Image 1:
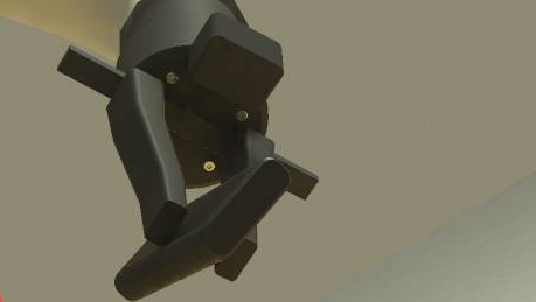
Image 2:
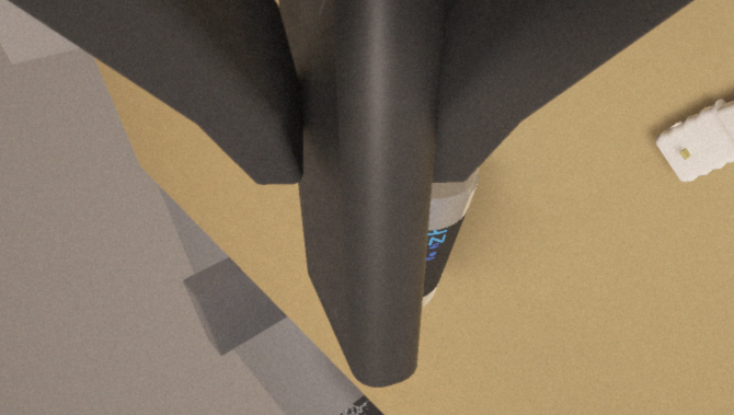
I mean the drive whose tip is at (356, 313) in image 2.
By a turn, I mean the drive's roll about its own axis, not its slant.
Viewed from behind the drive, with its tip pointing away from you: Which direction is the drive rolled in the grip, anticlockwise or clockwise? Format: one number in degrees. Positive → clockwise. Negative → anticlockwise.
-20
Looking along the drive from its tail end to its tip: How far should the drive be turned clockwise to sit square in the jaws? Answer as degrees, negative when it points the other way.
20
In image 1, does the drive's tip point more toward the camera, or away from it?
Toward
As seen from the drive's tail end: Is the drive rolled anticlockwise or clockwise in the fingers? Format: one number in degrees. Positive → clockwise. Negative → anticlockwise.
-20
